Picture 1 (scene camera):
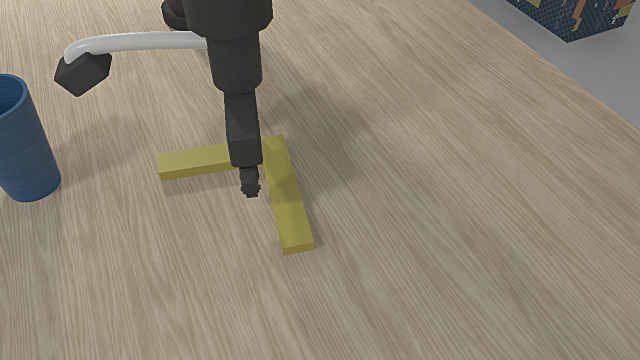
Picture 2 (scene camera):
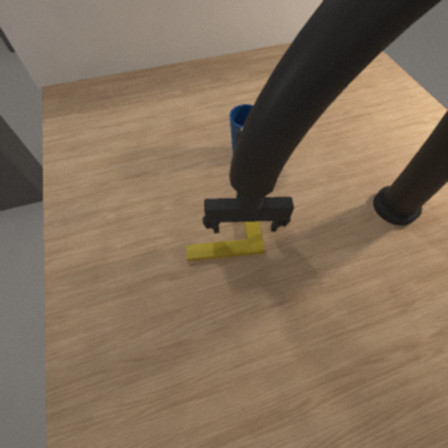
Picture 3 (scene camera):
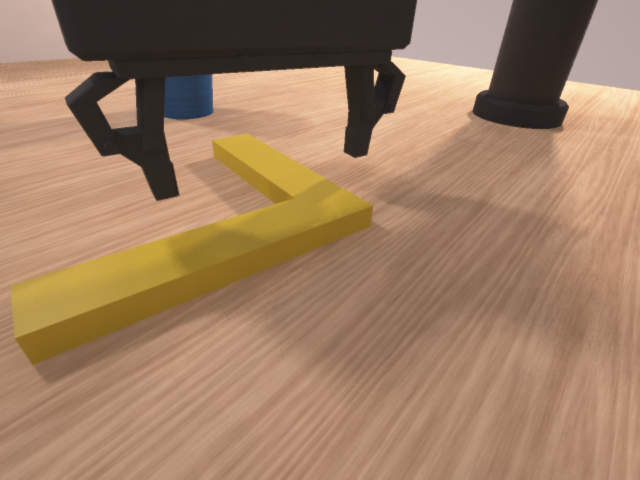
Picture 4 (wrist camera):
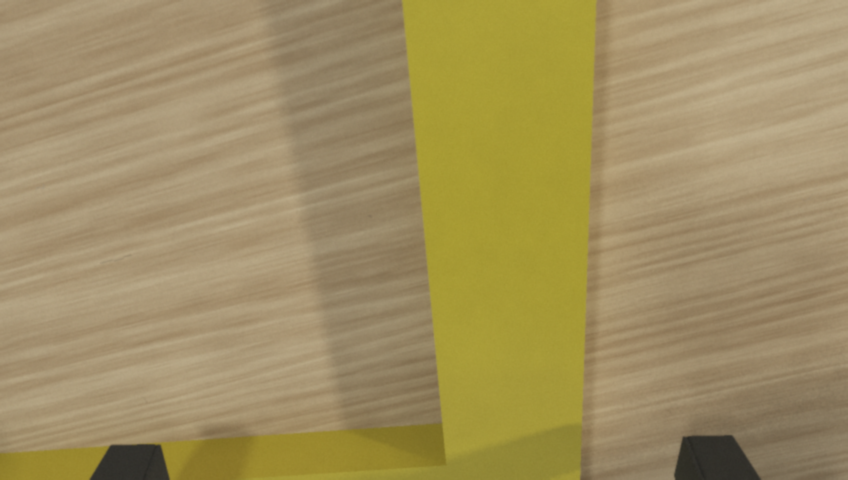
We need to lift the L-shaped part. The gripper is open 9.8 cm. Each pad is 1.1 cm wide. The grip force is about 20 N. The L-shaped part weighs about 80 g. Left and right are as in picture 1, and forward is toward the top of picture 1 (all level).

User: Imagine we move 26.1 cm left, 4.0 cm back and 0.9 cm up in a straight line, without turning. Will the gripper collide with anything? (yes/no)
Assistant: yes
